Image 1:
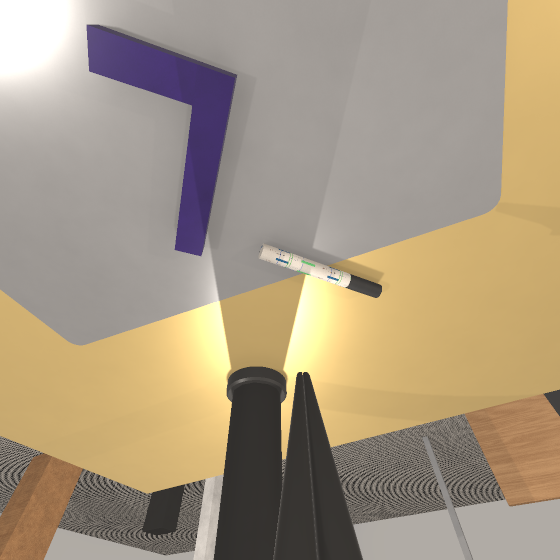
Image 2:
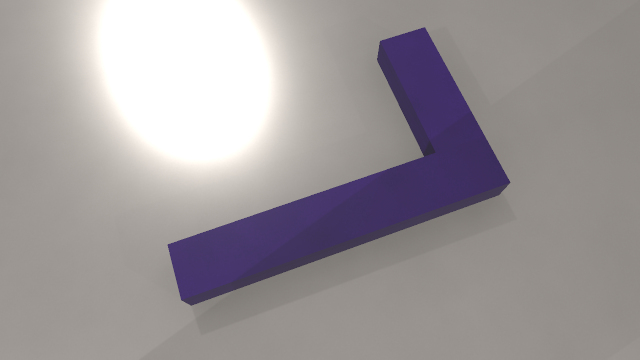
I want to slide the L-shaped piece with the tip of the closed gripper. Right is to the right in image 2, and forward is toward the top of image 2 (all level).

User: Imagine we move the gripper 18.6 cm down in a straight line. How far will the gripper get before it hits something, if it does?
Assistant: All the way
